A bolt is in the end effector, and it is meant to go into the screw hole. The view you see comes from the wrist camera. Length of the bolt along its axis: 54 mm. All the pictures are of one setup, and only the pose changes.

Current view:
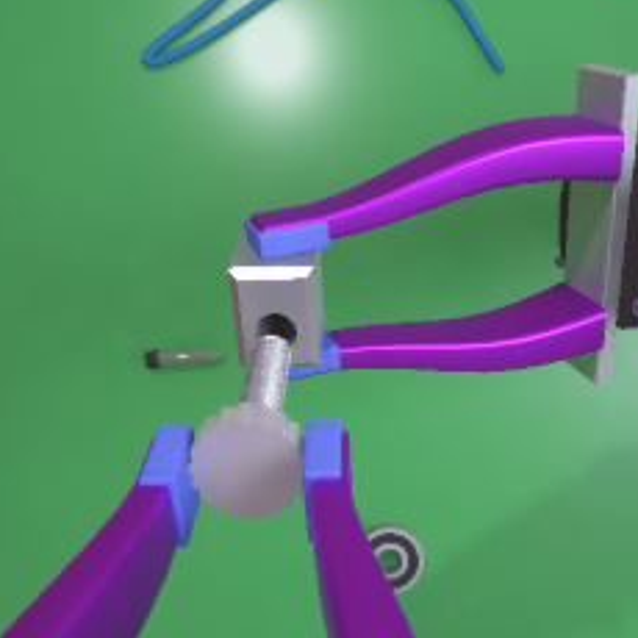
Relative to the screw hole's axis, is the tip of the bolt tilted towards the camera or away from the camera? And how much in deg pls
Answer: 0 degrees
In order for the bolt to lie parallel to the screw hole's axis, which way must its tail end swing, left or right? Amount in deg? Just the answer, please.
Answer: 0 degrees

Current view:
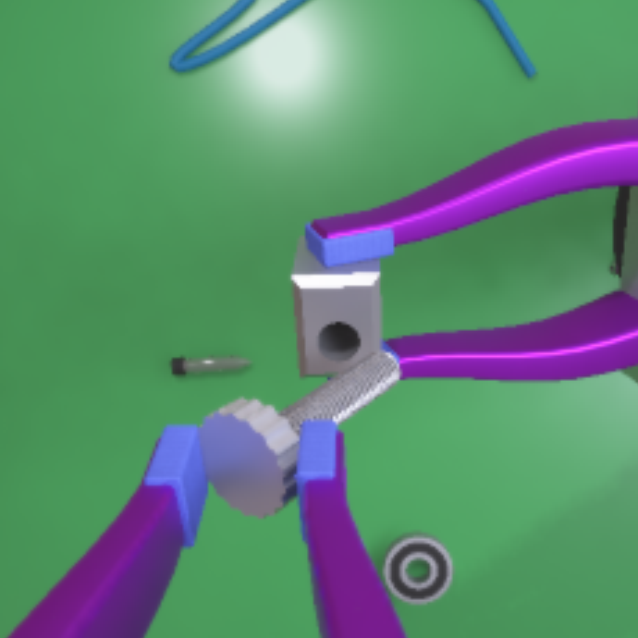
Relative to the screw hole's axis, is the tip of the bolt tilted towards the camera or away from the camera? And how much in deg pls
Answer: away, 1 degree
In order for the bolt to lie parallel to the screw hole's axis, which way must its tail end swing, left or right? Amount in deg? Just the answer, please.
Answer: right, 34 degrees

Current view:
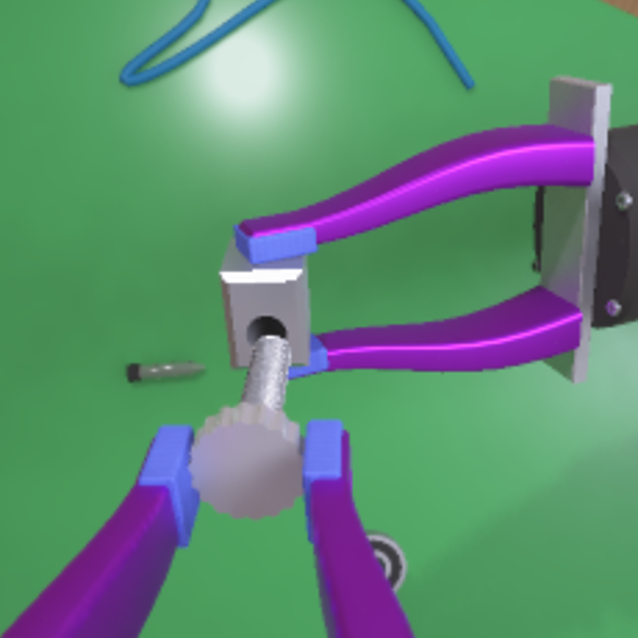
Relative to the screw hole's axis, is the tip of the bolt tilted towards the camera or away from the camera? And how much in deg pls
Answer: towards, 2 degrees
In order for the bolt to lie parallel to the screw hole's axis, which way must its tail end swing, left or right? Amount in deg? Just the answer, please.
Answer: right, 2 degrees

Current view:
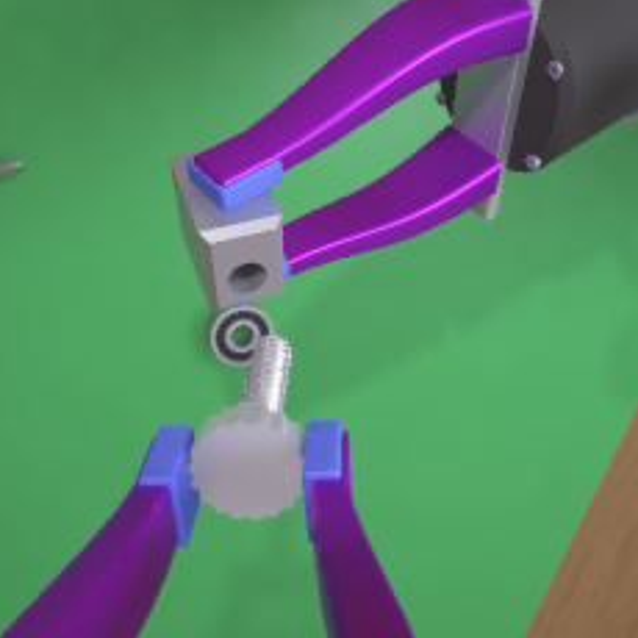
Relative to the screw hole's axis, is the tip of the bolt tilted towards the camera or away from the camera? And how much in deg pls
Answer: away, 29 degrees
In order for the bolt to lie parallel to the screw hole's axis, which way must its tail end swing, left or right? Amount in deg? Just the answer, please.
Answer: right, 14 degrees

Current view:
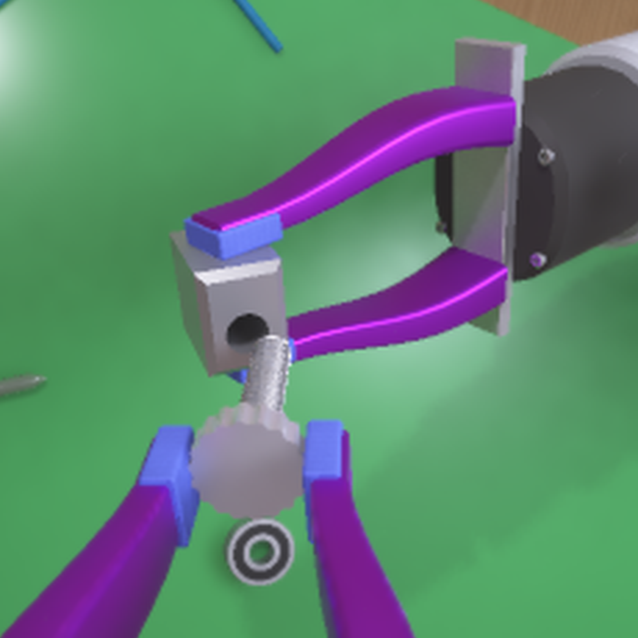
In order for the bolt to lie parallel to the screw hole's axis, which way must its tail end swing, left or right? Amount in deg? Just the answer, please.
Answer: right, 22 degrees

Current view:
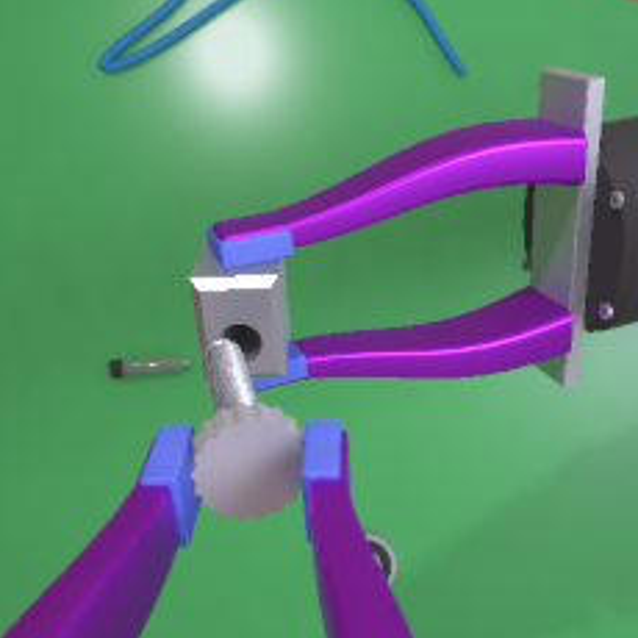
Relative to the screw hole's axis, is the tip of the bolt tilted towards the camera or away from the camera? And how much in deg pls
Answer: away, 4 degrees
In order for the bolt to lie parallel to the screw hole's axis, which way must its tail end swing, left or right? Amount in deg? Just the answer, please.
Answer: left, 11 degrees
